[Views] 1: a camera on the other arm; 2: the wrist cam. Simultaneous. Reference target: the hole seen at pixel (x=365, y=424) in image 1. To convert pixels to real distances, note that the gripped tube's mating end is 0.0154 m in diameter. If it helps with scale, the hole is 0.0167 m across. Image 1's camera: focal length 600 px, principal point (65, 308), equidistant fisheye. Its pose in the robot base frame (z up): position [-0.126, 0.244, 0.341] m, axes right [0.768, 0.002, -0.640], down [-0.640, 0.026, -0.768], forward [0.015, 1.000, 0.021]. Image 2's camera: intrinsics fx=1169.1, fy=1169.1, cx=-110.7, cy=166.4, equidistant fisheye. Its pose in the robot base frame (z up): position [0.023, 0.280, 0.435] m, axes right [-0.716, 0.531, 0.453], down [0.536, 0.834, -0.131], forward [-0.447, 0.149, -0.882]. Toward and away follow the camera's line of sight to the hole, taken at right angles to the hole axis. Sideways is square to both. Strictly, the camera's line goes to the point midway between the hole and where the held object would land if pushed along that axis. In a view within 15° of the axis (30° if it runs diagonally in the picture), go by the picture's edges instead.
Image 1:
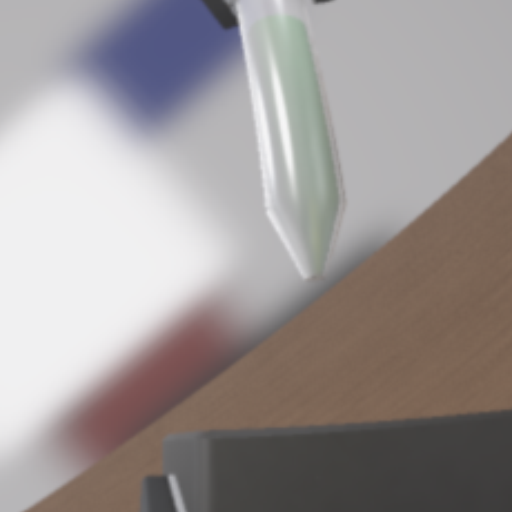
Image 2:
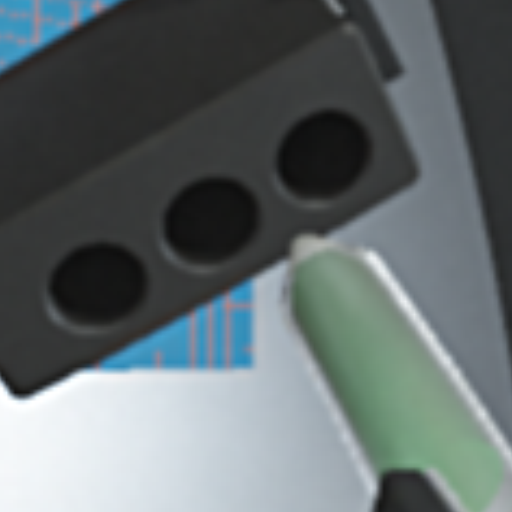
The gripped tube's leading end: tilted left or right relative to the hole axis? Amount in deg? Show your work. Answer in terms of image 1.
Leading end at (314, 278)
50 mm back along its center line: (280, 53)
If it were straight, that would be at (279, 53)
The difference has a component of 1.6 px right
At about 4.57 px/mm, that's 1.6 / 4.57 = 0.4 mm
Its rear end leans asin(0.4 / 50) = 0° that way
So: 0°

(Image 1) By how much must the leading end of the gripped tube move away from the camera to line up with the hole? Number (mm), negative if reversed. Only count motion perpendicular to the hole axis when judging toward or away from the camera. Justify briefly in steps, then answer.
Image 1: leading end at (314, 278), hole at (365, 424)
Image 2: leading end at (303, 247), hole at (210, 225)
Let g be the gap along the axis, d the offset away from image 1's camera, and s the offset to the right in image 1
s ≈ -7.4 mm
In image 1 it looks 26.7 mm out along the axis: 1.0 g - 0.02 d = 26.7
In image 2 it looks 9.4 mm out along the axis: 0.51 g + 0.78 d - 0.37 s = 9.4
Solving: g = 26.5 mm, d = -8.8 mm
So: +8.8
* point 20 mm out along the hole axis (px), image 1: (357, 319)
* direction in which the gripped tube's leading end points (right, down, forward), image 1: [-0.01, 0.97, -0.22]
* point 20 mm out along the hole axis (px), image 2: (241, 284)
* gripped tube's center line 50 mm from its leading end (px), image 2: (431, 458)
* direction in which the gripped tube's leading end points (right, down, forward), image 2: [0.01, -0.41, 0.91]
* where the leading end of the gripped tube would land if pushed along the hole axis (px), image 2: (254, 172)
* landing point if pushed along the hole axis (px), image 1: (325, 426)
